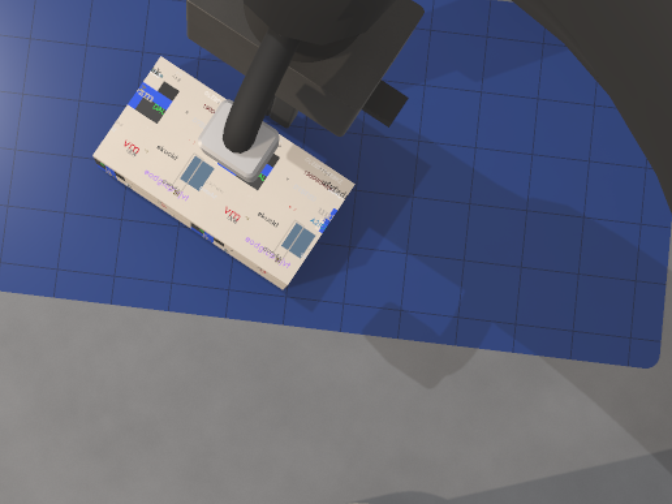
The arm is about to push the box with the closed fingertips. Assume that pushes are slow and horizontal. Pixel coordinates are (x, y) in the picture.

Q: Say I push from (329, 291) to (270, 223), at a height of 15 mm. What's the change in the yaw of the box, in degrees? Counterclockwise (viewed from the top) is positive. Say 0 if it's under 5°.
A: 0
